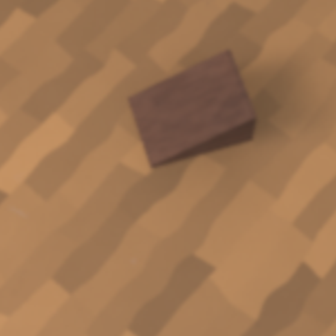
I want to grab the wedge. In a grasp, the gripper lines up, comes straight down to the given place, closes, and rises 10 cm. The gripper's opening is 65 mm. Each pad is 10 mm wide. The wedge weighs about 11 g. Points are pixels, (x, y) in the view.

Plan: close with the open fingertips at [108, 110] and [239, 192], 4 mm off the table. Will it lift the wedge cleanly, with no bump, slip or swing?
No.
